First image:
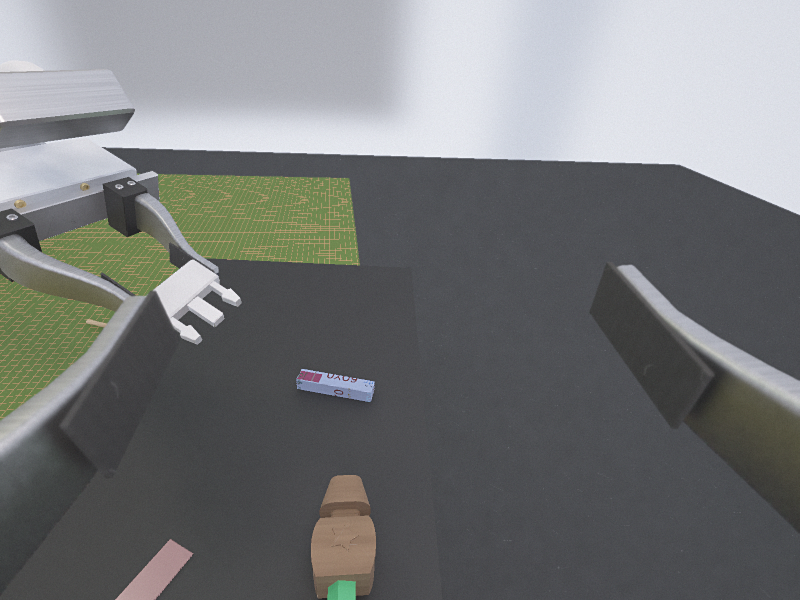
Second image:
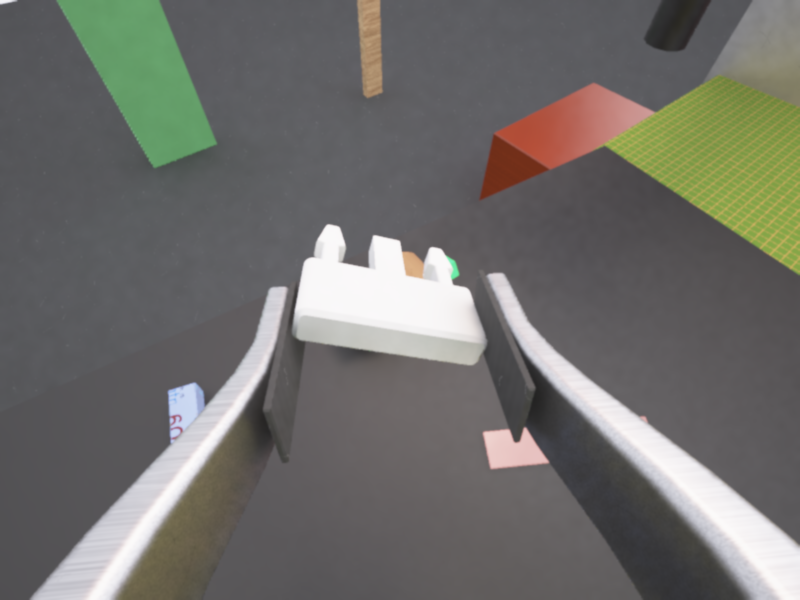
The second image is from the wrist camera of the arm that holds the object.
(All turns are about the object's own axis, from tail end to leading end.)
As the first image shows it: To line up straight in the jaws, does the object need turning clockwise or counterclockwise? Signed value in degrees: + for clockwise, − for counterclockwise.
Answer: 17
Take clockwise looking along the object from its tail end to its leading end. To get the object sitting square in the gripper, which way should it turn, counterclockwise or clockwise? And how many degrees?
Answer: Counterclockwise, 17°
